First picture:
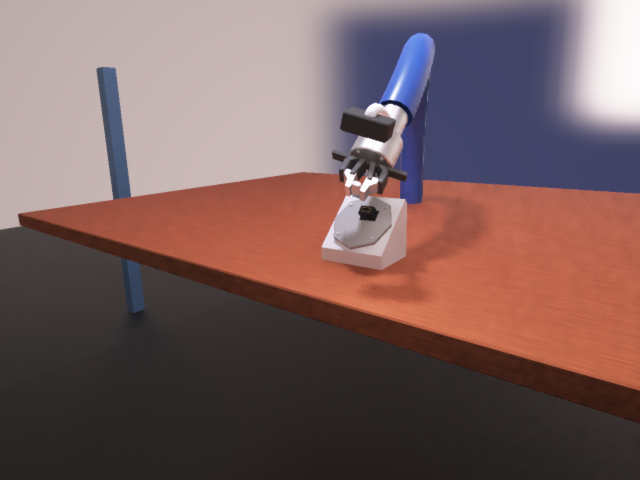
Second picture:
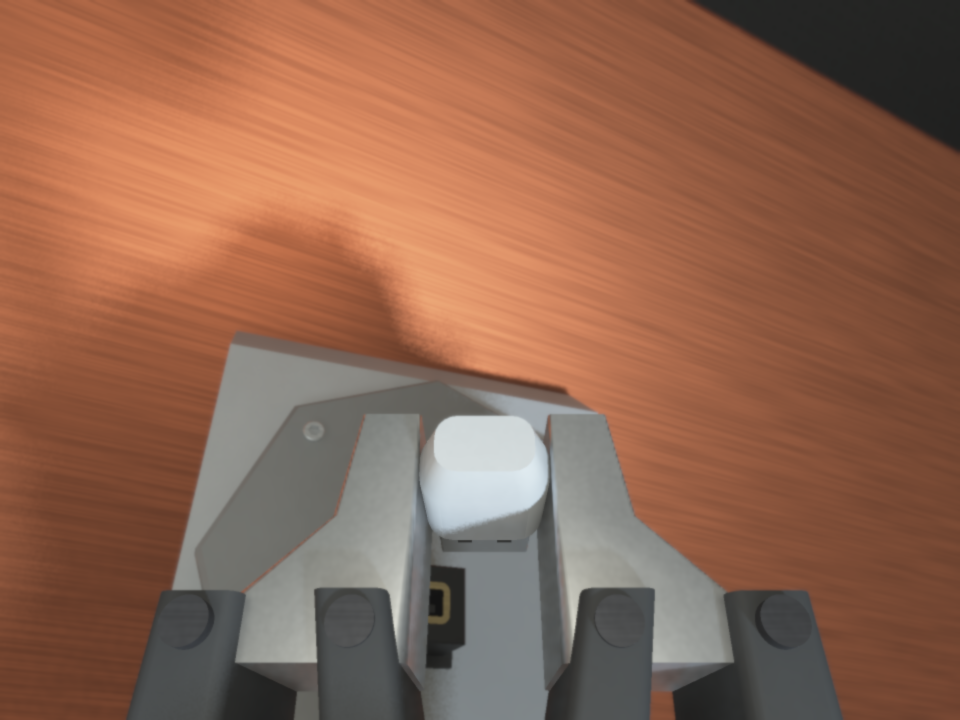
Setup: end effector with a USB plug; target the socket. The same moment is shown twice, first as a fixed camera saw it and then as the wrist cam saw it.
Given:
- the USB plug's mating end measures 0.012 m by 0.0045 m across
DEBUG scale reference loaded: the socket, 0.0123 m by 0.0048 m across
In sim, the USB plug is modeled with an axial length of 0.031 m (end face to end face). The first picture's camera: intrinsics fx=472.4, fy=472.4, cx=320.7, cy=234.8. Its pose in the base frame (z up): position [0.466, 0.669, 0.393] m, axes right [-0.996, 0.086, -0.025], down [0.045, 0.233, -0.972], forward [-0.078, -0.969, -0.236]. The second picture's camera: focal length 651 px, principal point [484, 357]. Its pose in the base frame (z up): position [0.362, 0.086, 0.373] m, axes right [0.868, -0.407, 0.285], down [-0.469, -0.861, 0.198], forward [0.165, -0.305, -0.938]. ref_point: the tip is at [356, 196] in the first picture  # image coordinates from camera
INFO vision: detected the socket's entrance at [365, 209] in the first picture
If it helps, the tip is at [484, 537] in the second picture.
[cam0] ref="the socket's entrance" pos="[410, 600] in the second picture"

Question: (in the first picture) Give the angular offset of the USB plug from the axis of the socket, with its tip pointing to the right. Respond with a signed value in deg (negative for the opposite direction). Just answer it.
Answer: -16

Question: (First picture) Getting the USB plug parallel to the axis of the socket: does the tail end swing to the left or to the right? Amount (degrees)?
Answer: Left, 16 deg

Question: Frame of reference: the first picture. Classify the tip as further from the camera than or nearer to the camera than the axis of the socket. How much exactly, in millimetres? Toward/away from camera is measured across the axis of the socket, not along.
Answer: 0 mm

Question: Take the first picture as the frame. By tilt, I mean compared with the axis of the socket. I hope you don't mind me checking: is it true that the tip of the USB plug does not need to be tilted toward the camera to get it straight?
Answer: No

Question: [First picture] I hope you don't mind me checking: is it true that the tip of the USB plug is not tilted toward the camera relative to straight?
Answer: Yes

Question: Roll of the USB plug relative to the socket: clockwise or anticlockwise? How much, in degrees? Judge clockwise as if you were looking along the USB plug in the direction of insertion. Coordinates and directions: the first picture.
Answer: Clockwise, 1 deg
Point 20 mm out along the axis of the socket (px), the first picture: [360, 200]
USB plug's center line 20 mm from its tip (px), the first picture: [356, 188]
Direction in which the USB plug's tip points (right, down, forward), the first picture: [0.07, 0.49, 0.87]
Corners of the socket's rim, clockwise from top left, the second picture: [378, 584], [443, 589], [443, 617], [376, 612]
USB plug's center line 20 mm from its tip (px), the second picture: [484, 483]
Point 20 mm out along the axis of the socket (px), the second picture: [447, 571]
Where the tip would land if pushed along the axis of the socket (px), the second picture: [419, 589]
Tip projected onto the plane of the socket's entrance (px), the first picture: [364, 210]

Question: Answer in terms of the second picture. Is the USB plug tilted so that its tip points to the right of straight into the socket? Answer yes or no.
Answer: yes

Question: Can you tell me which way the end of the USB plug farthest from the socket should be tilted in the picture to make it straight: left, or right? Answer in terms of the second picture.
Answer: Right
